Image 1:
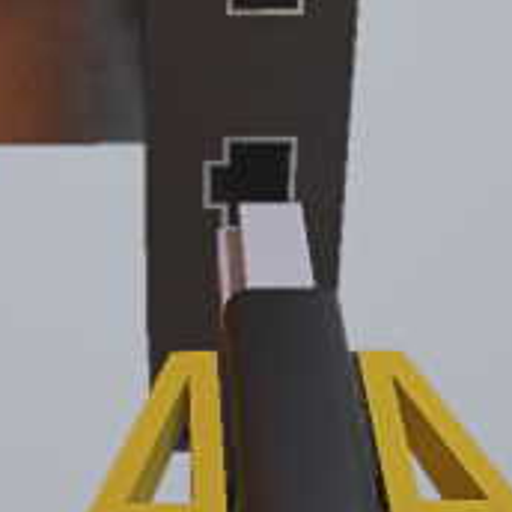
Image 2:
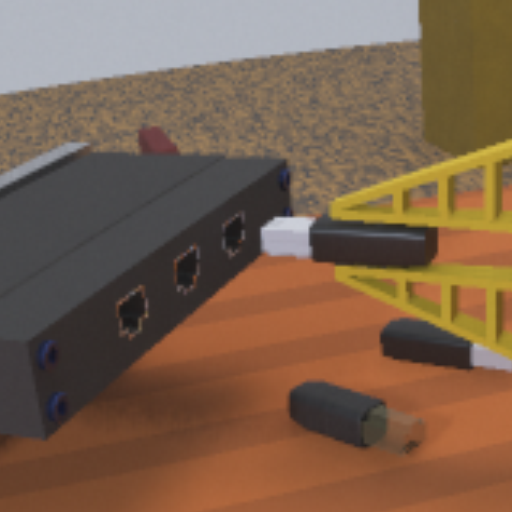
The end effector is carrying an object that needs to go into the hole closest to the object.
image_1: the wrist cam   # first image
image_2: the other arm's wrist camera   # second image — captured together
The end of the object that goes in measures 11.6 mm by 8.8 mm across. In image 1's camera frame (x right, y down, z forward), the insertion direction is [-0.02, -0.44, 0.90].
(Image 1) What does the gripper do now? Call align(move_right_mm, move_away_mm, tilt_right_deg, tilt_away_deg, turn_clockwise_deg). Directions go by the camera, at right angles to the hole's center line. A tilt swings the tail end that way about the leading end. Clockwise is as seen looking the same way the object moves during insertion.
align(-0.2, 0.2, 0, 0, 0)
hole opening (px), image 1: x=258, y=184
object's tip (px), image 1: x=267, y=245
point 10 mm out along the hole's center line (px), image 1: x=265, y=238
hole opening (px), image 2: x=233, y=232
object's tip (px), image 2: x=269, y=233
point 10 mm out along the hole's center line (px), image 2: x=265, y=233
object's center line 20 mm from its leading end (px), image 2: x=335, y=237
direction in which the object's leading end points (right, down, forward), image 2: [-0.95, -0.09, 0.31]
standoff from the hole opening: 11 mm
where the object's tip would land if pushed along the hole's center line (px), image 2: x=233, y=231
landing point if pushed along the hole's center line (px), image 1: x=260, y=183
